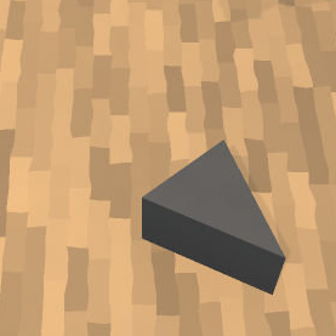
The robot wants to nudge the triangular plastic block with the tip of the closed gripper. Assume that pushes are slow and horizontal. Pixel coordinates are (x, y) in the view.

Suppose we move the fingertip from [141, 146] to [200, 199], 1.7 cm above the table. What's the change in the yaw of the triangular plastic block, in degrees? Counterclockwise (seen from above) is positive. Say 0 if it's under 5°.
0
